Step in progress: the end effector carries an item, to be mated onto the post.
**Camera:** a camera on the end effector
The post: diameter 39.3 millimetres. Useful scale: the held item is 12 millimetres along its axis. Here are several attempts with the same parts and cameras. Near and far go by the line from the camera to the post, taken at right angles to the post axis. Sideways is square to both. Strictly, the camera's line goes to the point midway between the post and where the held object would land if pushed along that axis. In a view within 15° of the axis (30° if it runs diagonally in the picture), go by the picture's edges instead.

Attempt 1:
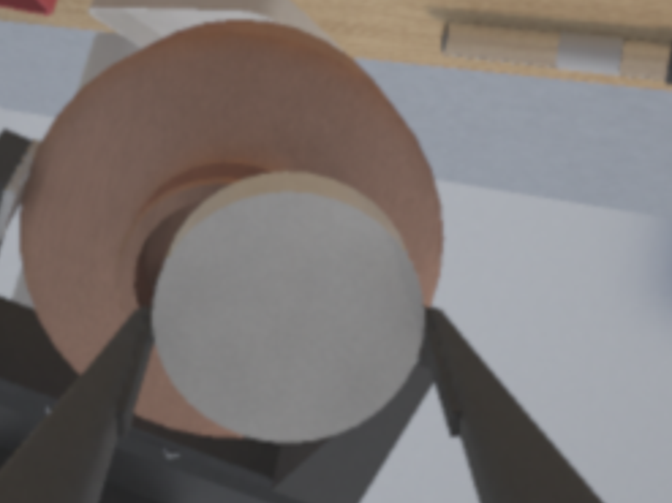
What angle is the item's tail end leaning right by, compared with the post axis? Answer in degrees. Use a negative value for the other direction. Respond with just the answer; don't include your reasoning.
1
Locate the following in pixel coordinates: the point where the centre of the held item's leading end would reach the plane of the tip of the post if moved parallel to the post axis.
(288, 282)
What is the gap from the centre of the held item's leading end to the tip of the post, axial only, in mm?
4.8 mm

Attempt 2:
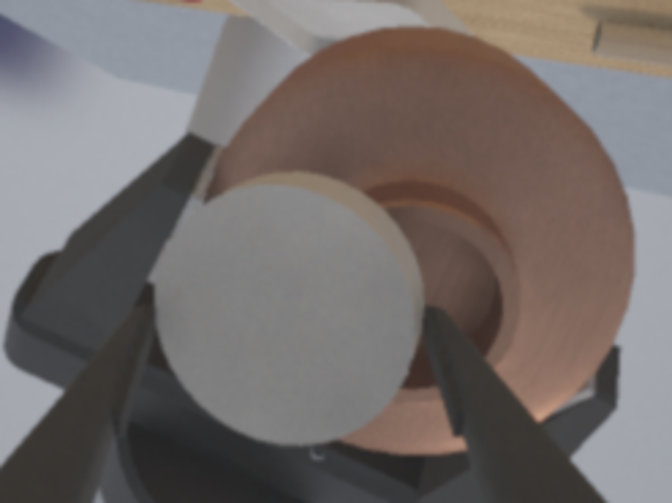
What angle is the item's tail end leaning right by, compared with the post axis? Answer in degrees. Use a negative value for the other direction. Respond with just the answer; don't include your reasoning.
-9
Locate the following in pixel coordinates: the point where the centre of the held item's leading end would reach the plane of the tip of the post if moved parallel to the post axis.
(301, 286)
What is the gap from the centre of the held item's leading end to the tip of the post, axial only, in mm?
3.8 mm

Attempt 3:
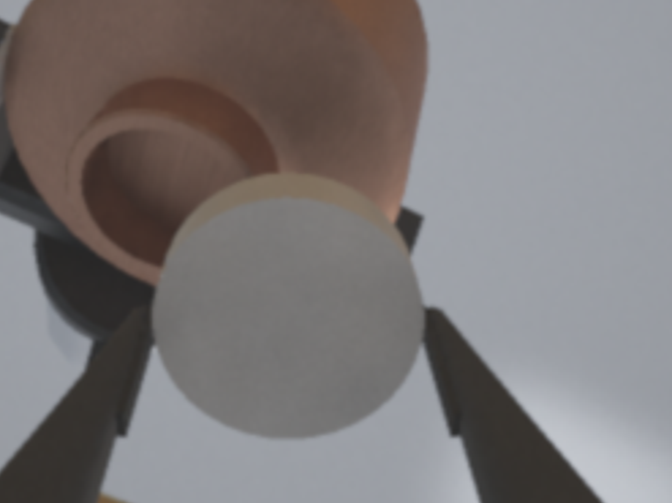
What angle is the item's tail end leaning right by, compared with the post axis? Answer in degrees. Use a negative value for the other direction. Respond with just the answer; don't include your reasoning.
6
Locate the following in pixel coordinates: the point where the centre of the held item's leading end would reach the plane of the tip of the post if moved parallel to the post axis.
(301, 252)
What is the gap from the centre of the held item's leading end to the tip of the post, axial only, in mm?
10.7 mm

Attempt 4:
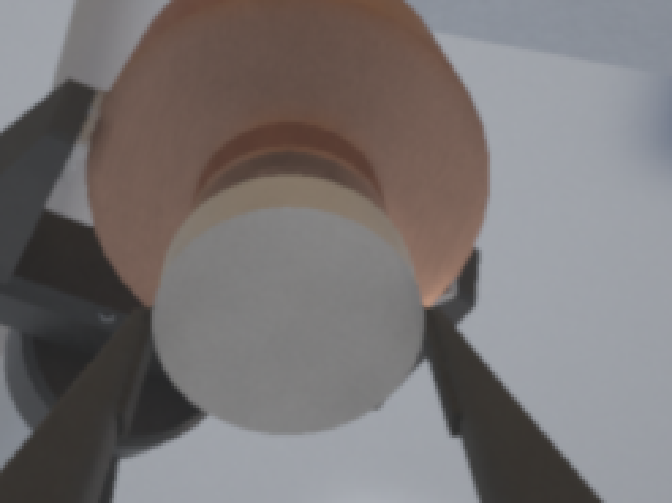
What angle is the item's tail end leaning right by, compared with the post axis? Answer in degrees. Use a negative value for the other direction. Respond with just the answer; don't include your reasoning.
0
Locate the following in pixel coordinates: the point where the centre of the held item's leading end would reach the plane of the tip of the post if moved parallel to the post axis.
(287, 240)
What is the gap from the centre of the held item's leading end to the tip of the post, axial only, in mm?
17.1 mm

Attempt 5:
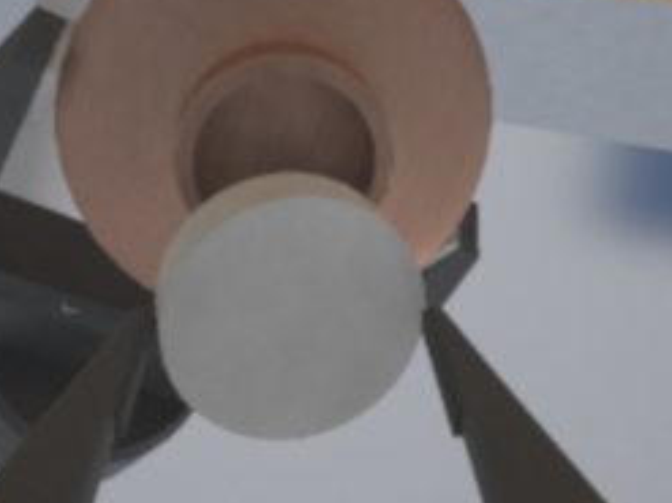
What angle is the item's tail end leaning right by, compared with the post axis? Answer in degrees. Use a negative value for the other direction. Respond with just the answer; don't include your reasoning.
8
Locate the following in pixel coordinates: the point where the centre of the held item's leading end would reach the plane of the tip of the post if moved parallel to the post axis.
(279, 272)
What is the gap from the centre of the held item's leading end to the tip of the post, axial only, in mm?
7.3 mm
